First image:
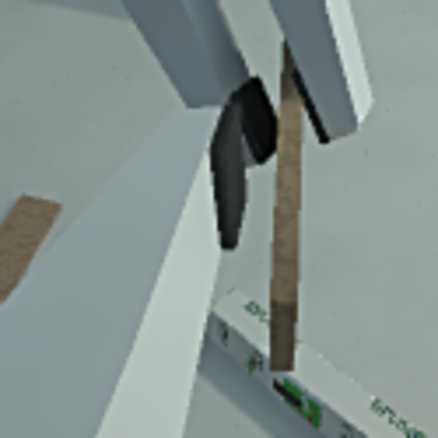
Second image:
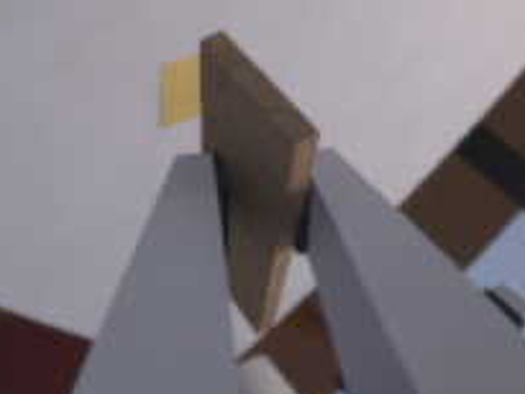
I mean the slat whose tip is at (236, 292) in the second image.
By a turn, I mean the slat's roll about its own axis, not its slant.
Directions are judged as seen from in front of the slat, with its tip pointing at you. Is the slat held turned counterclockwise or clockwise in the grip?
clockwise
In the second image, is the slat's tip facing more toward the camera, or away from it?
away
